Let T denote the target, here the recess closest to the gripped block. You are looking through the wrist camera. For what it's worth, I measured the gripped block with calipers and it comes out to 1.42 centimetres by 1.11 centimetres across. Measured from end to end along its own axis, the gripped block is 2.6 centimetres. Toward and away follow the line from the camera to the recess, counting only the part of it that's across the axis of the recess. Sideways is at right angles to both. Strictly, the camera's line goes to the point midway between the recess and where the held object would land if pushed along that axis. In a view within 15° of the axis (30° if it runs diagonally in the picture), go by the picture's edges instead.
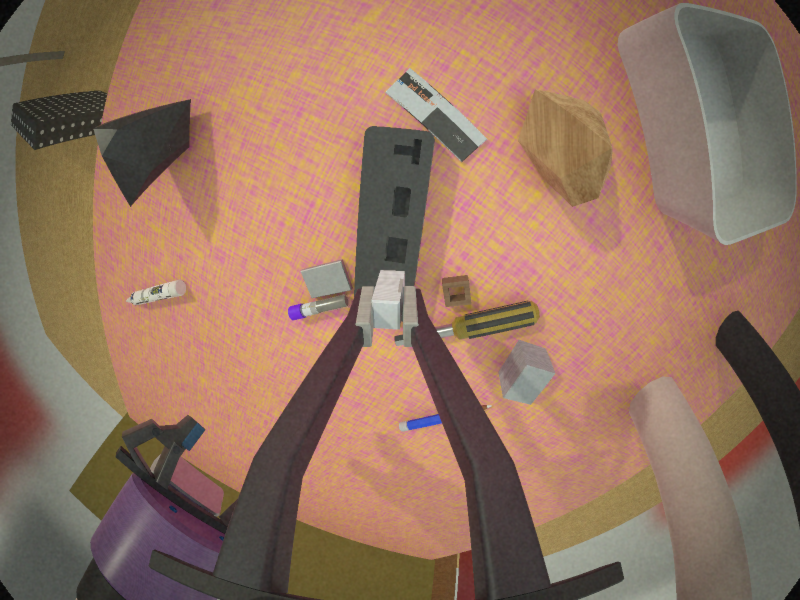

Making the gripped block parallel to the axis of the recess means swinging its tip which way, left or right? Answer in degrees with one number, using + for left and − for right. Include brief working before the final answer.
Tip at (392, 283)
20 mm back along its center line: (387, 307)
If it were straight, that would be at (385, 303)
The difference has a component of 3.3 px right
At about 2.4 px/mm, that's 3.3 / 2.4 = 1.4 mm
Its rear end leans asin(1.4 / 20) = 4° that way, so its tip points left
So: -4
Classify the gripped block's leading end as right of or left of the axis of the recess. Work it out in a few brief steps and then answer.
Tip at (392, 283), recess at (395, 250)
Gap along the axis ≈ 44.0 mm
Pushed straight in, it lands at (403, 252)
Its miss has a component of 8.1 px right
Scale that way ≈ 1.65 px/mm
Offset = 8.1 / 1.65 = 4.9 mm
So: Right
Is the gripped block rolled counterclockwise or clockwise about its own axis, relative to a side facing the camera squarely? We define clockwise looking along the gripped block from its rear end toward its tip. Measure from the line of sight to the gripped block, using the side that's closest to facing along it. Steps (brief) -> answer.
Across its tip, its midline runs from (382, 282) to (403, 283)
Square to the camera, that would run from (383, 280) to (402, 285)
So it's rolled about 11° counterclockwise
So: Counterclockwise
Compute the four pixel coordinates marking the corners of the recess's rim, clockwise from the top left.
(386, 236), (407, 239), (404, 263), (384, 260)
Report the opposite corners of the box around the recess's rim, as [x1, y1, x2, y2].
[384, 236, 407, 263]
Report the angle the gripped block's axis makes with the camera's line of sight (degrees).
31
